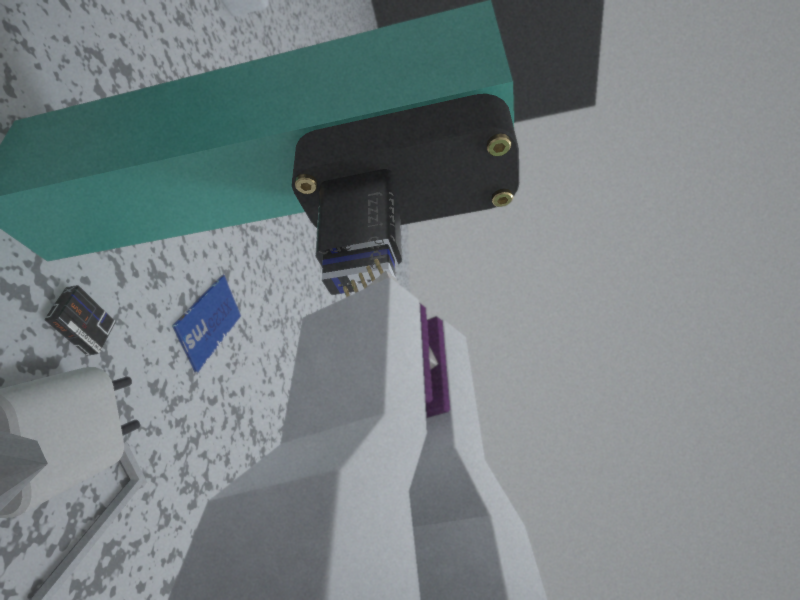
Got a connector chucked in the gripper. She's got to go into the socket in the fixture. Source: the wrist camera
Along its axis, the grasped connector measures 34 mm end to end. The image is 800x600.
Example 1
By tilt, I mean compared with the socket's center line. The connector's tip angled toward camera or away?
away
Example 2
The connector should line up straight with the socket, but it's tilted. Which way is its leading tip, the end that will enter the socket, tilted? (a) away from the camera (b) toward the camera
a
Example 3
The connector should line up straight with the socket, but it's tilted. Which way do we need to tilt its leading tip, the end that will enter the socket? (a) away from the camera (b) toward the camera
b
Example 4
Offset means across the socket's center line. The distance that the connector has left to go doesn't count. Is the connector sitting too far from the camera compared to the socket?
No
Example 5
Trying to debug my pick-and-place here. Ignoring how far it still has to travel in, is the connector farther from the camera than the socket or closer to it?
Closer
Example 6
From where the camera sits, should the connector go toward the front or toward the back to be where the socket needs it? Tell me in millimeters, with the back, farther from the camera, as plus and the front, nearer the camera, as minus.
+9.2 mm
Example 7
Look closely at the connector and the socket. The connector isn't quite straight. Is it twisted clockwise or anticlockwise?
anticlockwise
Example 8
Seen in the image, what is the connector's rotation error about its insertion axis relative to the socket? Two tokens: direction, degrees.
anticlockwise 23
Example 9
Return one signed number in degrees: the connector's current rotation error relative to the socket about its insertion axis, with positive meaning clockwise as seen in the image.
-23
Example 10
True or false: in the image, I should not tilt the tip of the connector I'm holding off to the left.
True
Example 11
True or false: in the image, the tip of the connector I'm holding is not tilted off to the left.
False
